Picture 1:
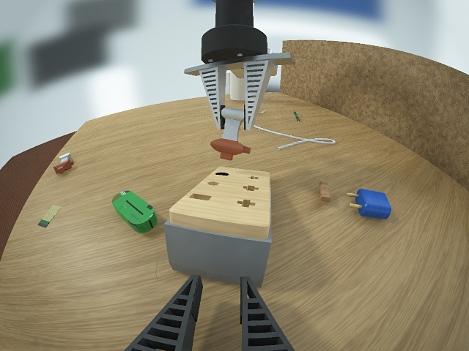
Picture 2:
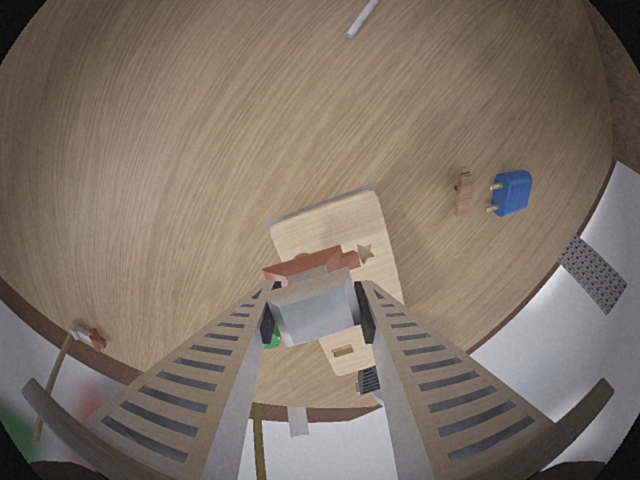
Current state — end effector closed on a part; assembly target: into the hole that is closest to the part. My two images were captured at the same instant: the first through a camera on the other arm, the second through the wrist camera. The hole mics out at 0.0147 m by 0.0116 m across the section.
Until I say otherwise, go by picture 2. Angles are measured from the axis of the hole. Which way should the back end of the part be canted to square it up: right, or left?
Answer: It should be canted left.

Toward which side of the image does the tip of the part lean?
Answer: Left

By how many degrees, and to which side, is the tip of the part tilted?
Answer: 5° to the left

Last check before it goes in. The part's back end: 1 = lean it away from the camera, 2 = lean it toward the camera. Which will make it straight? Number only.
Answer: 1

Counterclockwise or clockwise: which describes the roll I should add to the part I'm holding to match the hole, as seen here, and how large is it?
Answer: Counterclockwise, 4°.

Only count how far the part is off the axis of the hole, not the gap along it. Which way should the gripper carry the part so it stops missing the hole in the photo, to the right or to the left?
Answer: It should carry it to the right.

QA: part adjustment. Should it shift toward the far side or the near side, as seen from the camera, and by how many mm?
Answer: Far side, 10.2 mm

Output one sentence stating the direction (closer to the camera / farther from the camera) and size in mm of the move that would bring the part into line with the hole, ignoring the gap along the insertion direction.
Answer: Move it 10.2 mm farther from the camera.
